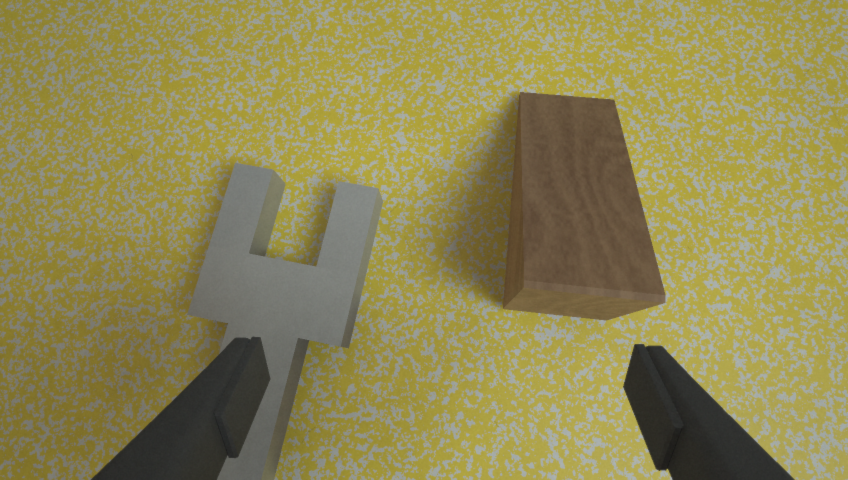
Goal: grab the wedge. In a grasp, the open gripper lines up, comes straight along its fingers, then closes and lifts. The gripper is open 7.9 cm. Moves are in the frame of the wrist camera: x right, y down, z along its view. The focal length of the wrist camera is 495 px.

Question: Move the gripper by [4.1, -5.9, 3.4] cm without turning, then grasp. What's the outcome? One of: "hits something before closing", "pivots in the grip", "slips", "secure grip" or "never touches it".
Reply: never touches it
